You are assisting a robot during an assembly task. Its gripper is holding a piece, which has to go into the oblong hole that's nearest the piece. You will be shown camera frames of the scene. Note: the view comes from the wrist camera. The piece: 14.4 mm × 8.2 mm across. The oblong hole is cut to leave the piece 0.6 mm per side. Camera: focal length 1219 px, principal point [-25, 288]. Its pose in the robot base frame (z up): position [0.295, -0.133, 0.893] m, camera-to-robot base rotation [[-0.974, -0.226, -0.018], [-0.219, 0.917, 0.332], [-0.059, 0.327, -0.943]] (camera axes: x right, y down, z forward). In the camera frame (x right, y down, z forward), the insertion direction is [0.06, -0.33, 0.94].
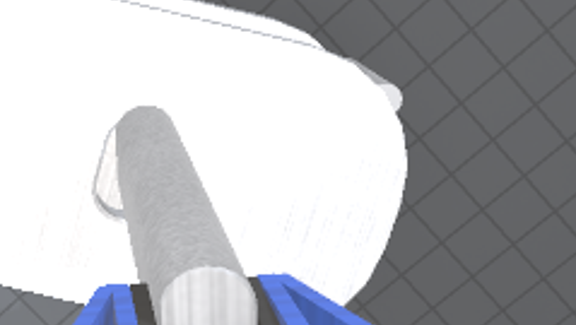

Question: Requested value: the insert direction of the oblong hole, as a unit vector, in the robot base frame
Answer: [0.00, 0.00, -1.00]
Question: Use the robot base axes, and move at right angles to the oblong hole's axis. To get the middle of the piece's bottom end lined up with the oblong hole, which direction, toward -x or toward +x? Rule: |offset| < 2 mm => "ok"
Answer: ok
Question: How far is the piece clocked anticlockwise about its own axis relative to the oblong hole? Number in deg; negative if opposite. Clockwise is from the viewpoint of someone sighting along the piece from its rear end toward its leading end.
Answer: 18
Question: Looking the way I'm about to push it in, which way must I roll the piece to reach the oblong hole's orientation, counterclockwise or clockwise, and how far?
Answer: Clockwise, 18°.
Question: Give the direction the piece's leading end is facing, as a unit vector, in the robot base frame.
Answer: [0.00, 0.00, -1.00]
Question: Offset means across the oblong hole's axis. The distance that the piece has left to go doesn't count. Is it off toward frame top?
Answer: Yes
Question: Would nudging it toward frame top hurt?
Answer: Yes
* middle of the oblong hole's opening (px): [133, 169]
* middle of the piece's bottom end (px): [146, 156]
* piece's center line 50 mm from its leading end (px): [182, 269]
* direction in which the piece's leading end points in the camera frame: [0.06, -0.33, 0.94]
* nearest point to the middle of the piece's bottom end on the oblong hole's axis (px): [137, 187]
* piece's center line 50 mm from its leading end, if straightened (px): [182, 269]
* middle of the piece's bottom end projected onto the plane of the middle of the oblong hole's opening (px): [140, 140]
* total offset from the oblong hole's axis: 4.5 mm
